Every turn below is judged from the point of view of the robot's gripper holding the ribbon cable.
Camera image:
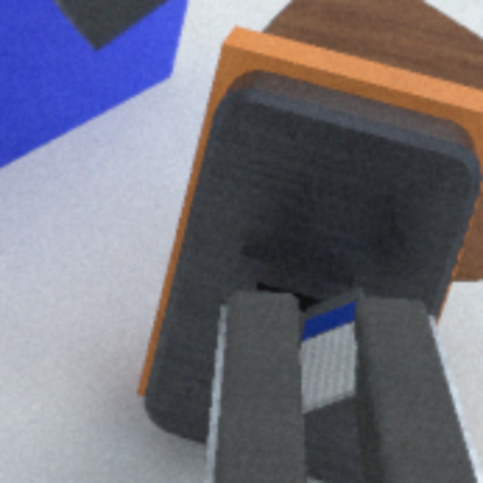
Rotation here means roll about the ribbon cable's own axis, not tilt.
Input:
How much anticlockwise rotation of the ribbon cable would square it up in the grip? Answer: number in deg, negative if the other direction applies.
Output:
-28.8
